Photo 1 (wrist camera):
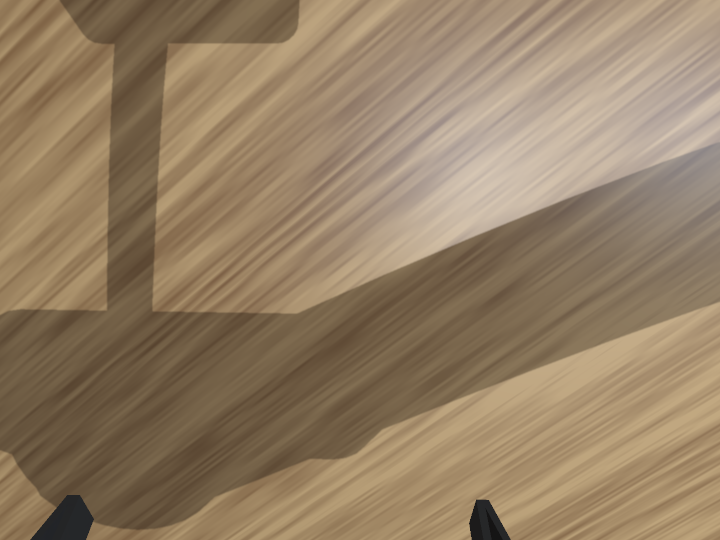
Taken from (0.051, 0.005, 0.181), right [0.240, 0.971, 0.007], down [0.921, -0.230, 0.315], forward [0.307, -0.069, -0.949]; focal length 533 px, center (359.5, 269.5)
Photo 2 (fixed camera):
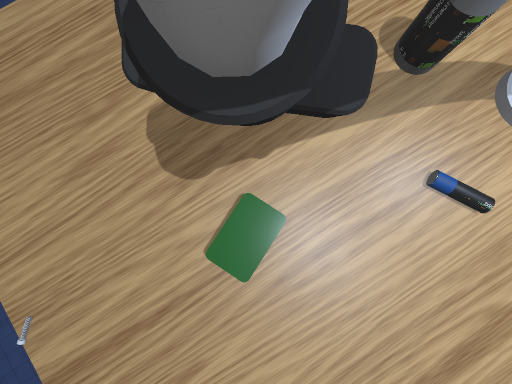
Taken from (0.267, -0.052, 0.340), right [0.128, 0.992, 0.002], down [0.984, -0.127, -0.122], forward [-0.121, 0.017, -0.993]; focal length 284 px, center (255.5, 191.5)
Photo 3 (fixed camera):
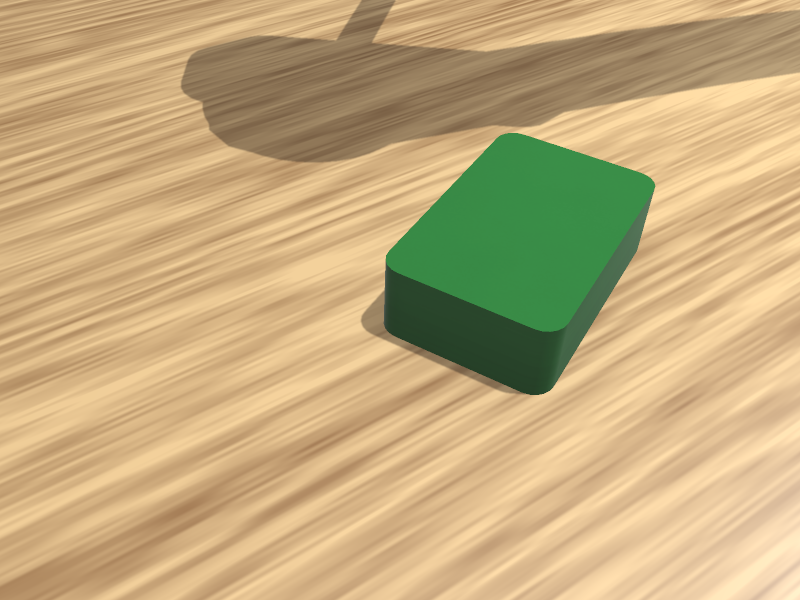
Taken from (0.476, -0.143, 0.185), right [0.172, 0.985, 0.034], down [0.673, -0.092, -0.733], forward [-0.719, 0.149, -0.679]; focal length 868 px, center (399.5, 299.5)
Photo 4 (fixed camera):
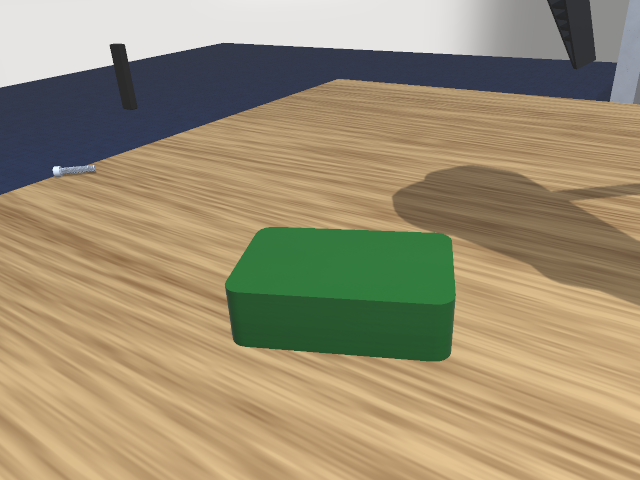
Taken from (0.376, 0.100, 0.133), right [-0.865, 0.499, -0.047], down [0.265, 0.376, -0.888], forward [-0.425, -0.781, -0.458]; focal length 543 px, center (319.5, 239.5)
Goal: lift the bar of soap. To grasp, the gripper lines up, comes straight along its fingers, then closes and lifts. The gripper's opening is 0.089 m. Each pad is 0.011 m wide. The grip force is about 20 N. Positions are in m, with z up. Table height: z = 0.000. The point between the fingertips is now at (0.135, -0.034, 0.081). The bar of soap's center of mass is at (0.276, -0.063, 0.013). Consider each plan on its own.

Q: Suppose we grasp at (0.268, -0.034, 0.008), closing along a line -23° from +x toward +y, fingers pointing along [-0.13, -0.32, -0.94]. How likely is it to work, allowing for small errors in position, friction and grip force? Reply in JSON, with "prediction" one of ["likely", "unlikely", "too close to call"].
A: {"prediction": "unlikely"}

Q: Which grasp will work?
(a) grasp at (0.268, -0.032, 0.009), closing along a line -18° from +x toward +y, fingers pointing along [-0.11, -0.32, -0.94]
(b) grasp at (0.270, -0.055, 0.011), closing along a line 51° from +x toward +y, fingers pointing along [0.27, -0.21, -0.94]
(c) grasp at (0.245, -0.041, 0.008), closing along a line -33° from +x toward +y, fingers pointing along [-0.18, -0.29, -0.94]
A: (b)

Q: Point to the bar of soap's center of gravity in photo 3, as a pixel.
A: (522, 250)
